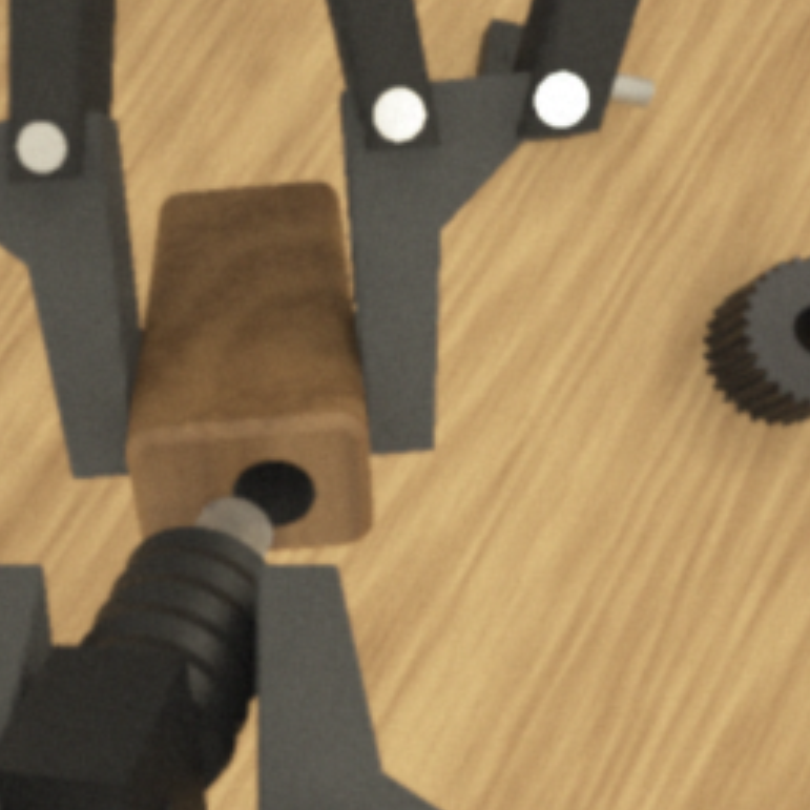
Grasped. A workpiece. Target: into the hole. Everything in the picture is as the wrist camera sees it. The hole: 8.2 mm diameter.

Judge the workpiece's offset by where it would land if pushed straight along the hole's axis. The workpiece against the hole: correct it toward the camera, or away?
toward the camera
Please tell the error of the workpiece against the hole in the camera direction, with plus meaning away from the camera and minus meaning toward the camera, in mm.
+1.3 mm
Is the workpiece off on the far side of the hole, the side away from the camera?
Yes
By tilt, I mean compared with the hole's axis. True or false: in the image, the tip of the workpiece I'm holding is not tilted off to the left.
True
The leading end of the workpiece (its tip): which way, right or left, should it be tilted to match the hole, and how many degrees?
Left, 14°
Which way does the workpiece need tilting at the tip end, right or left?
Left
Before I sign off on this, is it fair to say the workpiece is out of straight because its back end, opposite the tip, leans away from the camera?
No
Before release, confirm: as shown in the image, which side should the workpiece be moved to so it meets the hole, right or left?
Right
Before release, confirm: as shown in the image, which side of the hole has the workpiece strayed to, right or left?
Left
